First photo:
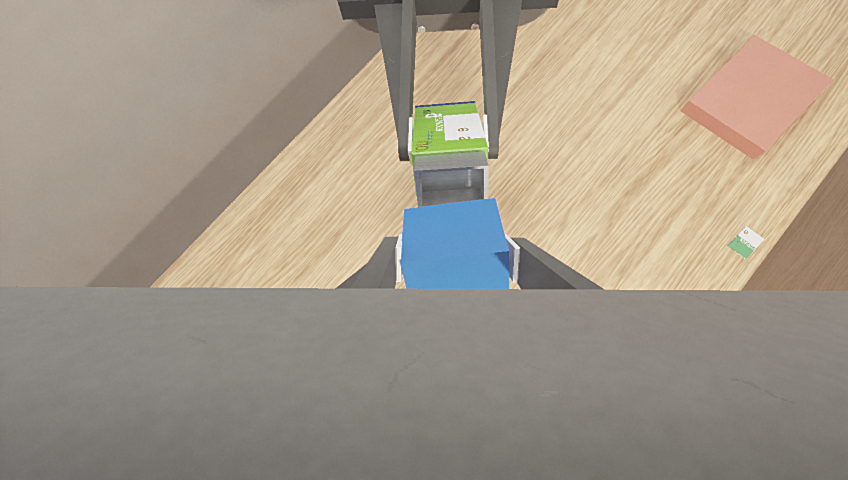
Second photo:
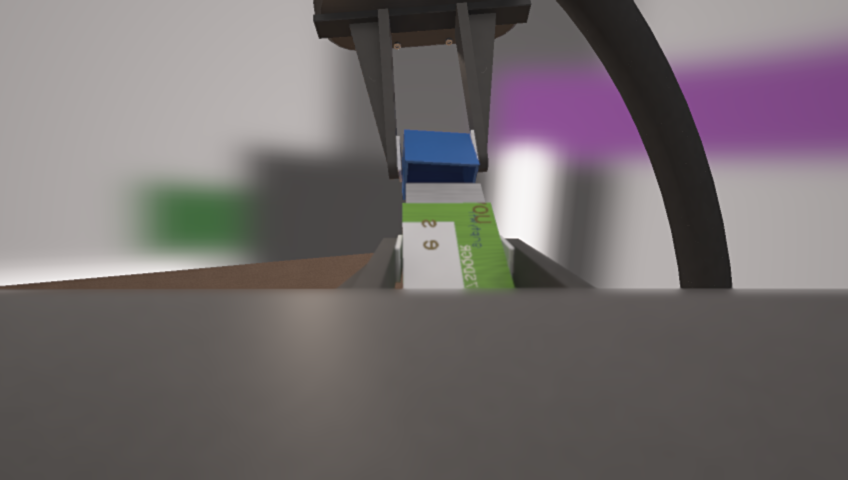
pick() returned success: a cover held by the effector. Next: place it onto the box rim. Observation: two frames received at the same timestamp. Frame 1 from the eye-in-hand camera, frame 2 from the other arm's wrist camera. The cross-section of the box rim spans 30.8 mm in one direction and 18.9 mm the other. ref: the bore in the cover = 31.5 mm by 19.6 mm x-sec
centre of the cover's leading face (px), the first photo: (452, 226)
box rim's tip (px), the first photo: (452, 188)
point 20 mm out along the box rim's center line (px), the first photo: (454, 213)
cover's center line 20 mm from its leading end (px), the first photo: (455, 260)
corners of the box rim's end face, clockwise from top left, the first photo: (413, 170), (488, 165), (488, 205), (418, 209)
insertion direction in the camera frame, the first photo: [0.01, -0.59, 0.80]
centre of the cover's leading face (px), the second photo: (439, 182)
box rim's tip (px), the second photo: (441, 201)
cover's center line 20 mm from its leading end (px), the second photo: (436, 161)
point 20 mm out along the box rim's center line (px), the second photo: (438, 174)
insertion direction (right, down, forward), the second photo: [0.05, 0.69, -0.72]
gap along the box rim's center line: 2.1 cm
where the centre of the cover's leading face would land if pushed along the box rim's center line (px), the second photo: (443, 211)
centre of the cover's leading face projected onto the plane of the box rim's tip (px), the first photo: (450, 199)
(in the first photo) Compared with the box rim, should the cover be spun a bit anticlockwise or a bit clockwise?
clockwise
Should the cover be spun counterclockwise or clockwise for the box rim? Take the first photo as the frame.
Clockwise
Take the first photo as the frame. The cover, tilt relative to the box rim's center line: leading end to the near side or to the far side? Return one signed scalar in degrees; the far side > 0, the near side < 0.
-2.2
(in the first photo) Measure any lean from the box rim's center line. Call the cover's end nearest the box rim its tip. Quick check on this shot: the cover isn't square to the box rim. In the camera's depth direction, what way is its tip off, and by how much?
Toward the camera, 2.2°
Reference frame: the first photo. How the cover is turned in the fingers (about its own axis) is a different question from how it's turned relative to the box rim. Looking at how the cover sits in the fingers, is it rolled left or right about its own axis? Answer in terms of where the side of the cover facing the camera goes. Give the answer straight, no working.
left
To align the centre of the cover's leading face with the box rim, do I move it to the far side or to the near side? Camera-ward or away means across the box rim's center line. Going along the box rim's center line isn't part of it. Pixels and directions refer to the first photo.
near side
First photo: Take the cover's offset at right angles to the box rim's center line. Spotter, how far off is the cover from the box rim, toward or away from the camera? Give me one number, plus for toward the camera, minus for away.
-5 mm
